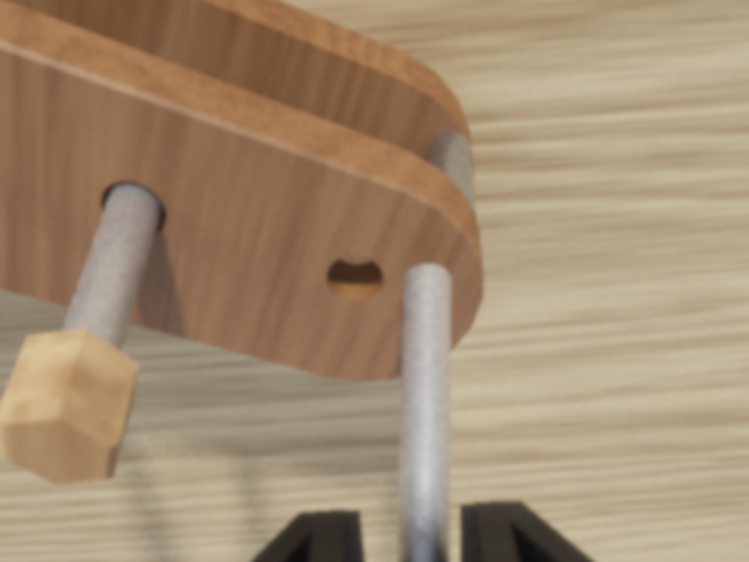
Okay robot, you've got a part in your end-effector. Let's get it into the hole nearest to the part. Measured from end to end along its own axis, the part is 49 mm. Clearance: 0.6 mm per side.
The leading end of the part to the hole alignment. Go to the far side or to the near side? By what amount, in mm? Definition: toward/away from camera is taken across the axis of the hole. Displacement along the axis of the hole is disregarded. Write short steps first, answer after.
Tip at (427, 279), hole at (355, 279)
Gap along the axis ≈ 2.1 mm
Pushed straight in, it lands at (427, 265)
Its miss has a component of 14.5 px to the near side
Scale that way ≈ 8.11 px/mm
Offset = 14.5 / 8.11 = 1.8 mm
Answer: Far side, 1.8 mm
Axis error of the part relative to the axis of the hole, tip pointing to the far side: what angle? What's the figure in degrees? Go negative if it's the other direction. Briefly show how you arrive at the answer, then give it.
Tip at (427, 279)
20 mm back along its center line: (425, 465)
If it were straight, that would be at (432, 433)
The difference has a component of 38.1 px to the far side
At about 7.25 px/mm, that's 38.1 / 7.25 = 5.3 mm
Its back end leans asin(5.3 / 20) = 15° that way, so its tip points to the near side
Answer: -15
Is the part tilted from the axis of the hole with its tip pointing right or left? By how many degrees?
Right, 1°
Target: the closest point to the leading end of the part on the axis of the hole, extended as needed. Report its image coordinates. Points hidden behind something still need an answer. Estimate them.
(354, 292)
